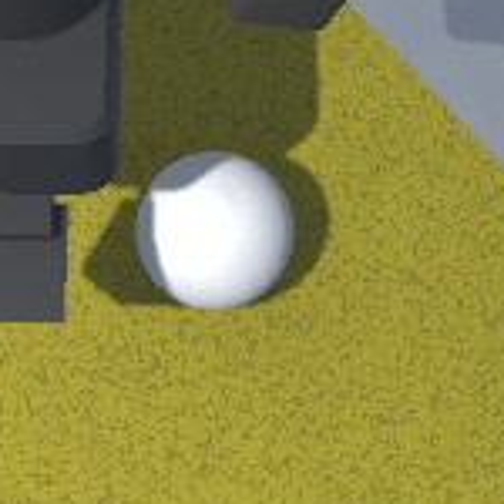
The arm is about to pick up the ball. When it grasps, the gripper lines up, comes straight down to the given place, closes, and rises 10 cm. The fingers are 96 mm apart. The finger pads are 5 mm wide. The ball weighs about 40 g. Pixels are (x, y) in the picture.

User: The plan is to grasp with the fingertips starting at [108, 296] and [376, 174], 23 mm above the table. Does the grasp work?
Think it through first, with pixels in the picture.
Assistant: Way in: clear.
The fingers overlap it by 28 mm from their tips.
Width at the pads: 49 mm
Once gripped, the pads press on it about 10° from head-on.
Weight: about 40 g
Center of mass: [214, 230], 5 mm horizontally from the middle of where it's gripped
The pads can hold that.
Answer: Yes.
